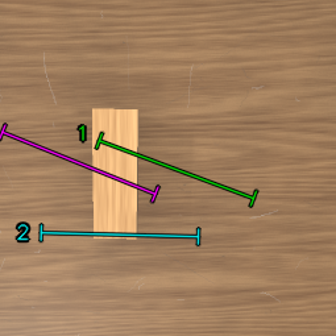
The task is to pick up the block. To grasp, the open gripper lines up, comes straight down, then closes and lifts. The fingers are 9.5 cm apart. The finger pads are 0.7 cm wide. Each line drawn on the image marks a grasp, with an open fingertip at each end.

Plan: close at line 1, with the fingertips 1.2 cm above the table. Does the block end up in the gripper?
No
